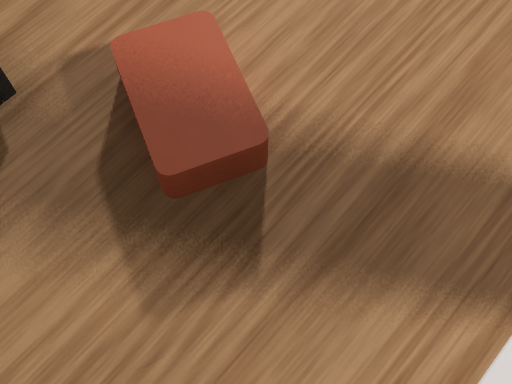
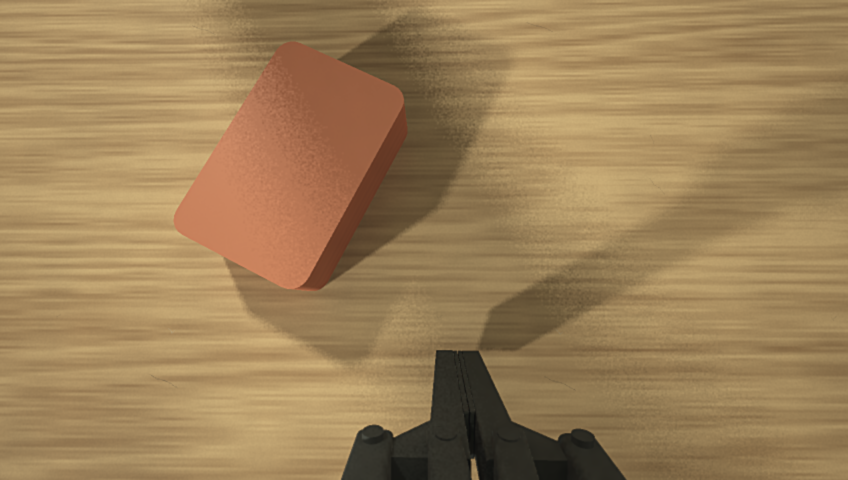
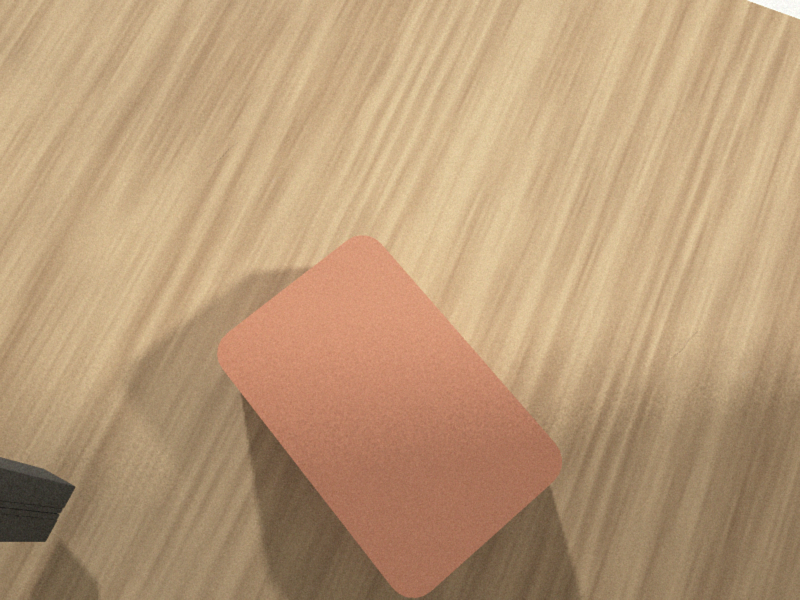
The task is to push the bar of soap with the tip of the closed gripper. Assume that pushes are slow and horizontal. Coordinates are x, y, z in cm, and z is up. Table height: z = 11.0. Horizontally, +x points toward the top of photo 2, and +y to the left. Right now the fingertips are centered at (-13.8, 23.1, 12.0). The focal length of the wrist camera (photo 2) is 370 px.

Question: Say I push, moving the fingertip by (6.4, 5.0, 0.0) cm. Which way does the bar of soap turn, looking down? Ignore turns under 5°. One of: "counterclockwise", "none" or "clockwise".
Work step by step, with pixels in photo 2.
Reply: The push goes from (457, 366) to (327, 194).
In photo 2, it goes mostly up.
The center of mass is at (302, 169).
The push's line passes through the center of mass.
Pushing up, through the center of mass, slides it with almost no turn.
Answer: none

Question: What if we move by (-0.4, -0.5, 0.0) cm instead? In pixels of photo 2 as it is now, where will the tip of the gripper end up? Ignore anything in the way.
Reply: (471, 380)

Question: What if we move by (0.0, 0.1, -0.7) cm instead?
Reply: (454, 363)
